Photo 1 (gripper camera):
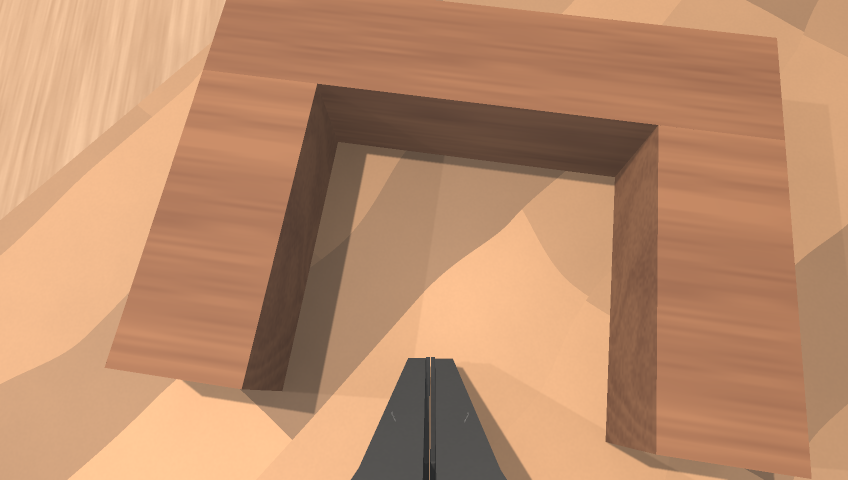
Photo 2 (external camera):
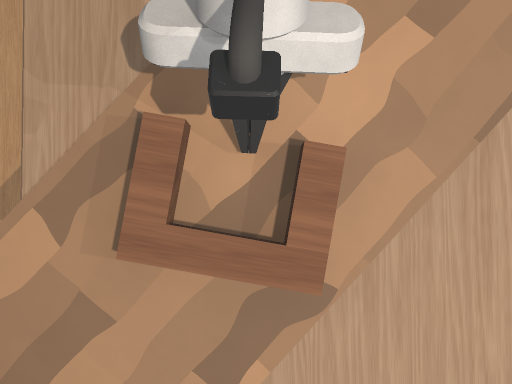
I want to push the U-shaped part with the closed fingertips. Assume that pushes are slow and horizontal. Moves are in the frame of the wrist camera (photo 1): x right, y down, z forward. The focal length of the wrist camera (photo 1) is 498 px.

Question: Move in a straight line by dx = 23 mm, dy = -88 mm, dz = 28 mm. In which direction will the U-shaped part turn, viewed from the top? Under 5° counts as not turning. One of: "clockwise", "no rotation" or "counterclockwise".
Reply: no rotation
